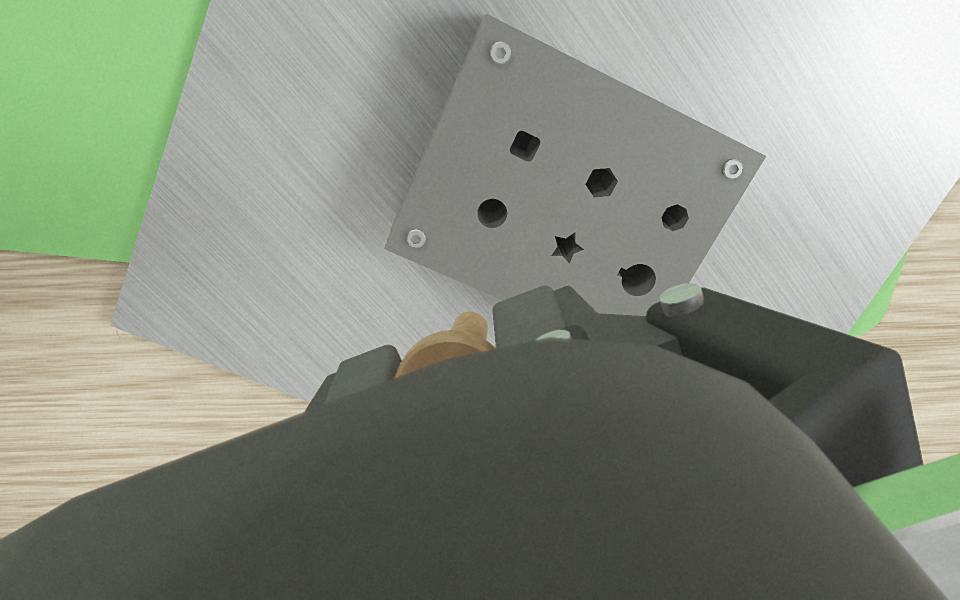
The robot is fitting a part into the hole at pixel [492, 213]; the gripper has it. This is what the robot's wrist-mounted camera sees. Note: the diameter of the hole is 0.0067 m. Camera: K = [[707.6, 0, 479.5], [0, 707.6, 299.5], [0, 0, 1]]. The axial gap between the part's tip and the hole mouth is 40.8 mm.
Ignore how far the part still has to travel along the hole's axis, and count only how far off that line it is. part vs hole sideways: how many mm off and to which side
6.0 mm, left
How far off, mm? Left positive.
6.0 mm
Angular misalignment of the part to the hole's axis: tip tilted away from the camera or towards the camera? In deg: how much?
8° away
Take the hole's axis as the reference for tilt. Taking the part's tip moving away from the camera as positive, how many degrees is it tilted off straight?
8°
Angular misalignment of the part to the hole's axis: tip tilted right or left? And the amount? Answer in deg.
5° right
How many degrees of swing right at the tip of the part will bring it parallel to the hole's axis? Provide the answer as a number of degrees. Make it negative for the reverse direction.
-5
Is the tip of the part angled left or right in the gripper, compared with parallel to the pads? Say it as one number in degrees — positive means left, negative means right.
-2
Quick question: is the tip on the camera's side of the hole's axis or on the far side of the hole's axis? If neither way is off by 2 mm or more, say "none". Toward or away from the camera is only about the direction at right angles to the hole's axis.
Far side
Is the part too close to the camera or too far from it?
Too far
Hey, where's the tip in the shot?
(470, 328)
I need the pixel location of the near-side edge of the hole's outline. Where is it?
(491, 198)
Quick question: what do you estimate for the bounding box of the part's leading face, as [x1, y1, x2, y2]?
[452, 311, 488, 346]
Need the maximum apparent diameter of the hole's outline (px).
30
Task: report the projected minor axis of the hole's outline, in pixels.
29
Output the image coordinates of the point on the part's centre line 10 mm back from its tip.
(465, 346)
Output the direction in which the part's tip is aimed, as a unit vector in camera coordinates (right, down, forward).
[0.07, -0.24, 0.97]
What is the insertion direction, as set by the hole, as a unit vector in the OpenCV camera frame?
[-0.02, -0.37, 0.93]
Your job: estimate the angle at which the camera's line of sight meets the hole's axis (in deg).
15
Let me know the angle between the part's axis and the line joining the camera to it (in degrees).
17
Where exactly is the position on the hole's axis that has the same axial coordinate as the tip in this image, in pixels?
(501, 275)
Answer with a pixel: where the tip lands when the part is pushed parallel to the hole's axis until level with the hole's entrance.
(468, 255)
